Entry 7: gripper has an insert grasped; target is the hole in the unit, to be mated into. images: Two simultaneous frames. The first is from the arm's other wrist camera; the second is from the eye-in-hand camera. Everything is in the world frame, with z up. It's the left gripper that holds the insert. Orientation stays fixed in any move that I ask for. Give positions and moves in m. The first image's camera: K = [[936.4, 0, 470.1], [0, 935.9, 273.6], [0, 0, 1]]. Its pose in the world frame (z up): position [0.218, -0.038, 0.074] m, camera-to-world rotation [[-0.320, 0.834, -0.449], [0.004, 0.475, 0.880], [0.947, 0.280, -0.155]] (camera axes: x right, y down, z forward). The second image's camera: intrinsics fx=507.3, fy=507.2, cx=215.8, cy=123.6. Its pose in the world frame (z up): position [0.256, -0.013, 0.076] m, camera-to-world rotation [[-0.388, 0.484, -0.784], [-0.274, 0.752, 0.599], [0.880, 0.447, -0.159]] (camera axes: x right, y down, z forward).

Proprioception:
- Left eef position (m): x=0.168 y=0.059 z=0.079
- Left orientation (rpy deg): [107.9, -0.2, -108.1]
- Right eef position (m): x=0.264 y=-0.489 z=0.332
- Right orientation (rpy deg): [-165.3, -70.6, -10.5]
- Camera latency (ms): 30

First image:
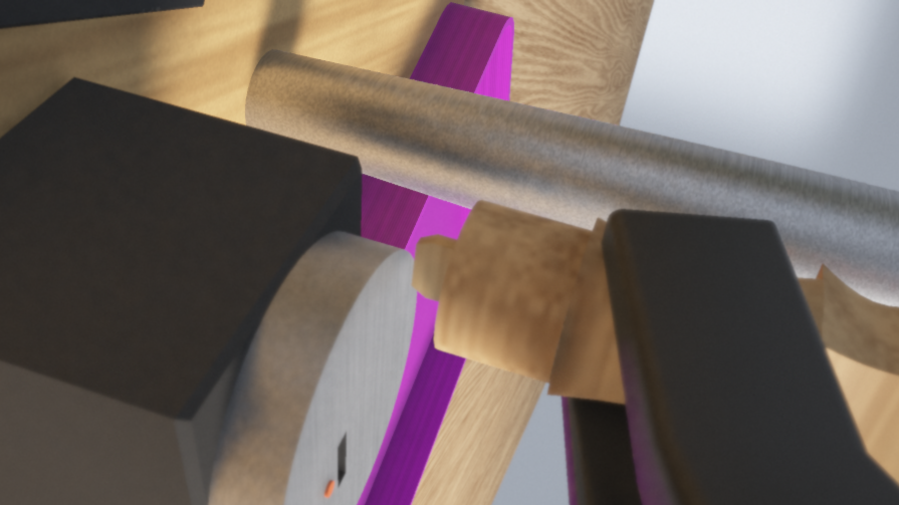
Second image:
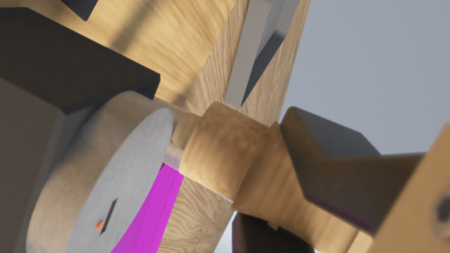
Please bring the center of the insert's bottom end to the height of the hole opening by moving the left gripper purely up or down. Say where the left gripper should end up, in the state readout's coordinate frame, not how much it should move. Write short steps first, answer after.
Now at x=0.168 y=0.059 z=0.079
Move by x=0.000 y=0.000 z=-0.002
x: 0.168 + 0.000 = 0.168
y: 0.059 + 0.000 = 0.059
z: 0.079 - 0.002 = 0.077
Answer: x=0.168 y=0.059 z=0.077
